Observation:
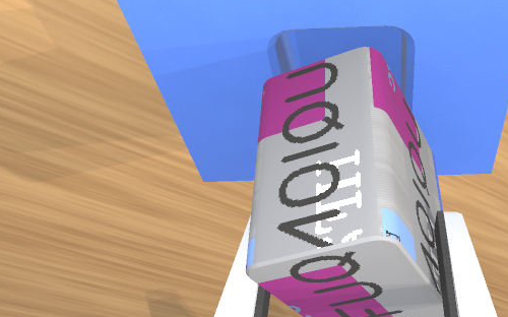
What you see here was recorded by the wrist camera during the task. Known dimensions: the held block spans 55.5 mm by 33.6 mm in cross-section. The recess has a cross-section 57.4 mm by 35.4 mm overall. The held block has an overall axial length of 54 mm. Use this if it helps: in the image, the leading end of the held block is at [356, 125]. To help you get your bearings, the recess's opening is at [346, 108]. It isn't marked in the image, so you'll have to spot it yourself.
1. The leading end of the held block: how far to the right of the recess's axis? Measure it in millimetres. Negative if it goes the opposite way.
3

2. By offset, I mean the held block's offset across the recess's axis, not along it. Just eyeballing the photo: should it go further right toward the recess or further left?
It should go further left.

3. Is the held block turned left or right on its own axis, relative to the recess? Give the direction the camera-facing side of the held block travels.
left

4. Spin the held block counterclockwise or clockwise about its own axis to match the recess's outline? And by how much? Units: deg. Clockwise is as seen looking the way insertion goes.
19.9 degrees clockwise

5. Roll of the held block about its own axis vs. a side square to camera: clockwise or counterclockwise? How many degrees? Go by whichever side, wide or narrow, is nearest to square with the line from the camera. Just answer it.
21.0 degrees counterclockwise

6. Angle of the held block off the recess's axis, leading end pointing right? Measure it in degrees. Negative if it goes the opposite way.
-2.0

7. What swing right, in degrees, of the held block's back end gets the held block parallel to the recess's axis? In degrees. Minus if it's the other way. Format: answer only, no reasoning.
-2.0

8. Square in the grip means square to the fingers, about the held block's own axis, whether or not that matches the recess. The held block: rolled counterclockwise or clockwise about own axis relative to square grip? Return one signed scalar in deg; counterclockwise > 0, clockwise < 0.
23.0

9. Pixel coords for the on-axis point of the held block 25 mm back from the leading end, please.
[359, 198]

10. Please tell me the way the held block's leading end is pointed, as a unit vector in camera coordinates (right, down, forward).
[-0.04, -0.79, 0.62]

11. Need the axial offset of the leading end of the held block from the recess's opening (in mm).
7

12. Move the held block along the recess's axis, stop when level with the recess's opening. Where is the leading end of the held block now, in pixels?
[356, 107]

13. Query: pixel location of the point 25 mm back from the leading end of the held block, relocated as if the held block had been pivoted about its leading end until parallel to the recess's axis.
[356, 198]
